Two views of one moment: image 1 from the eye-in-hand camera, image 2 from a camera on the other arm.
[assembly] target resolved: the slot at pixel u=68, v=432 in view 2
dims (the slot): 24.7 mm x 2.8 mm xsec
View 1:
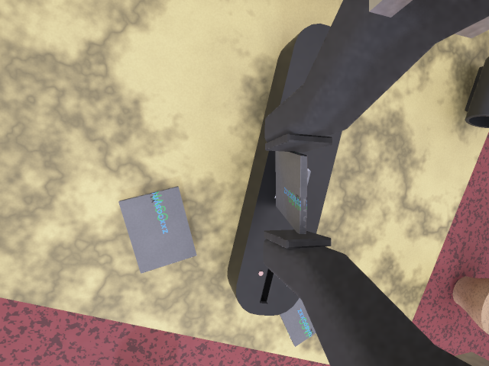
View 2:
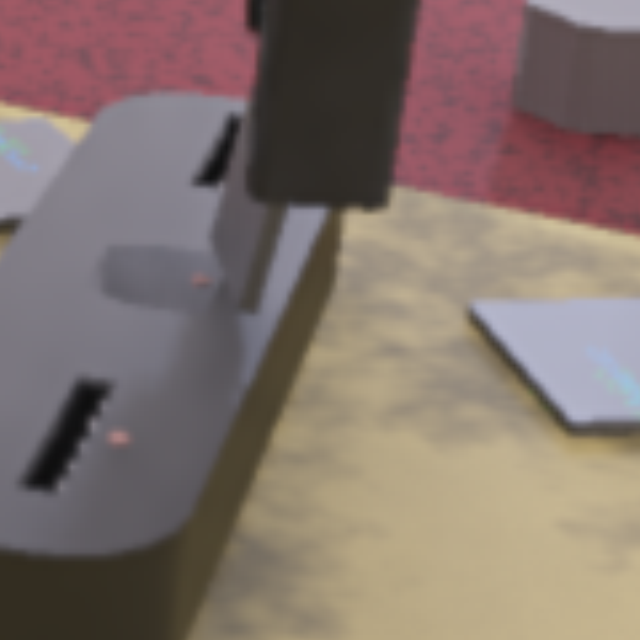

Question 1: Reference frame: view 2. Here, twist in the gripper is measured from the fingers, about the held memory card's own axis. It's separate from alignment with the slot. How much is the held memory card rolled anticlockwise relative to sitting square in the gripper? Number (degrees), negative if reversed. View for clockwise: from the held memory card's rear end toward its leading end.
4

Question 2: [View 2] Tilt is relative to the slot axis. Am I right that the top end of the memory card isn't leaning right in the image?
No

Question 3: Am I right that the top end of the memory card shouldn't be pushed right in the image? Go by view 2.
Yes

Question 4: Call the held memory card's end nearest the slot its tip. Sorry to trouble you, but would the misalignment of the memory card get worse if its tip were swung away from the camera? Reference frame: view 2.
No

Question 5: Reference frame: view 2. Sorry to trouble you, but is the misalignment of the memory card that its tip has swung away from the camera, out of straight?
No

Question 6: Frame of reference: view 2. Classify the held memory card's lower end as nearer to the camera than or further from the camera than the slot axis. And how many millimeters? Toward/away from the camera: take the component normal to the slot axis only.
Further, 38.6 mm

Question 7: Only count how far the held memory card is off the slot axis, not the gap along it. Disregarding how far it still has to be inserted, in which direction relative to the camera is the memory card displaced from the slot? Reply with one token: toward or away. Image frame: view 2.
away

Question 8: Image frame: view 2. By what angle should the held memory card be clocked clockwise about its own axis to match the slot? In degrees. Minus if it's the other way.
17

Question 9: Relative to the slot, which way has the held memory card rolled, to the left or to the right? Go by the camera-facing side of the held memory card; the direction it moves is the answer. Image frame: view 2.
Right

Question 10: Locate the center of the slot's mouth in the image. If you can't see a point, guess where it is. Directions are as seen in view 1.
[317, 86]

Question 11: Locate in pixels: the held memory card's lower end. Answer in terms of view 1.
[278, 177]

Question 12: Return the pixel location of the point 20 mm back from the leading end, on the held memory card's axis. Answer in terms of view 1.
[292, 187]

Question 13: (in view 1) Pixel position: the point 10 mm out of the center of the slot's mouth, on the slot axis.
[331, 79]

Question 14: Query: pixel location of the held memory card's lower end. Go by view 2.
[232, 276]

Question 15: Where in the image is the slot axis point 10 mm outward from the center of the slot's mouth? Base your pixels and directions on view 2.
[77, 335]

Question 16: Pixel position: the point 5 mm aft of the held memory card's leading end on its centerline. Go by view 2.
[244, 231]

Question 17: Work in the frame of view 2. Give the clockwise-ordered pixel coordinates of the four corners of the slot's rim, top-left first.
[83, 378], [111, 383], [52, 491], [22, 485]

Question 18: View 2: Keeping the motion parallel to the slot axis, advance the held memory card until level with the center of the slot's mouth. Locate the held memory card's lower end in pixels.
[230, 288]

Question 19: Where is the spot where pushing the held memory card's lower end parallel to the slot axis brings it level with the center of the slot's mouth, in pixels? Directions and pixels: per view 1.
[276, 177]

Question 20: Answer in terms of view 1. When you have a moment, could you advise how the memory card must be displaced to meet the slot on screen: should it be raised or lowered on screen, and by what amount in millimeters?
Raised, 33.5 mm

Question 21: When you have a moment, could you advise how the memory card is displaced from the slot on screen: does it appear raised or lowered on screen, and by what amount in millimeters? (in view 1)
Lowered, 33.5 mm
